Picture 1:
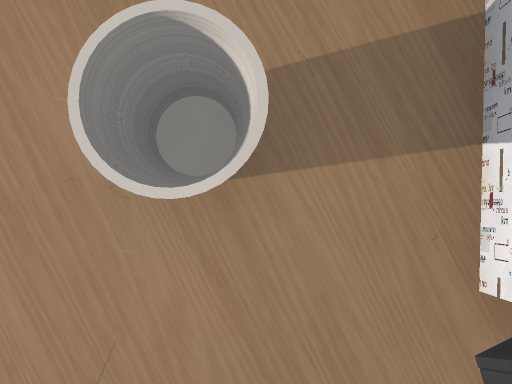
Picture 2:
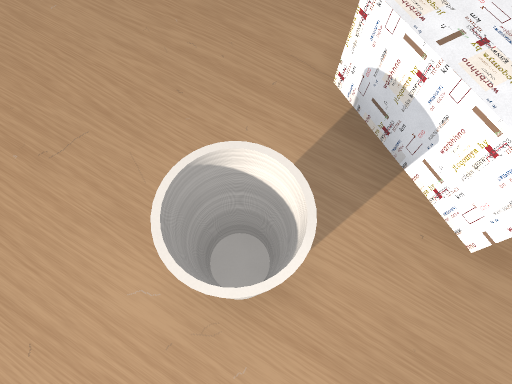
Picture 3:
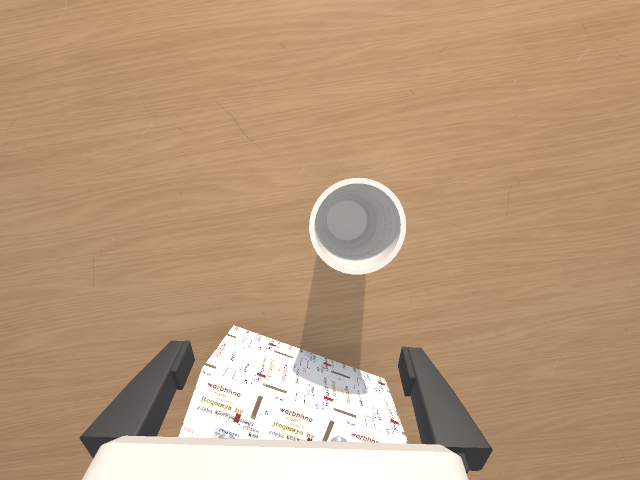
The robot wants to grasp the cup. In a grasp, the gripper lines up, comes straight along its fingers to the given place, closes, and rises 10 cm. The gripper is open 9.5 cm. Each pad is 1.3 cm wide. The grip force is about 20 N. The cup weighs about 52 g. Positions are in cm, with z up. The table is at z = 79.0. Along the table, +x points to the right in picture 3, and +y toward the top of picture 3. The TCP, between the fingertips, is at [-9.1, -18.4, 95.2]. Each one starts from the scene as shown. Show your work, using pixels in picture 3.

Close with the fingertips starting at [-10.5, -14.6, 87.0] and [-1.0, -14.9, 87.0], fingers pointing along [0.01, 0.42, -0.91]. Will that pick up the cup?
Open fingertips: [284, 247] and [420, 250]
Their height above the table: 8.0 cm
Way in: clear.
The fingers overlap it by 2.0 cm from their tips.
Width at the pads: 5.4 cm
Once gripped, the pads press on it about 20° from head-on.
Weight: about 52 g
Center of mass: [350, 222]
The pads can hold that.
Answer: Yes

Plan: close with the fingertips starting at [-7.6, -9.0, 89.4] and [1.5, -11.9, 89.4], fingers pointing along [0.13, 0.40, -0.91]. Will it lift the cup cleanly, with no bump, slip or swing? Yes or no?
Open fingertips: [326, 161] and [473, 207]
Their height above the table: 10.4 cm
Way in: clear.
Between the pads: nothing. They close 0.6 cm short of it.
Answer: No

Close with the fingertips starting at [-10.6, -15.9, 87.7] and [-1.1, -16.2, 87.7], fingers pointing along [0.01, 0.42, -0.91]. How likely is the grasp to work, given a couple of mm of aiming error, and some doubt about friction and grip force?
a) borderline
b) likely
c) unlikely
Open fingertips: [281, 267] and [421, 271]
Their height above the table: 8.7 cm
Way in: clear.
The fingers overlap it by 0.8 cm from their tips.
They meet a corner or a slope.
That's too steep for friction to hold.
Answer: c
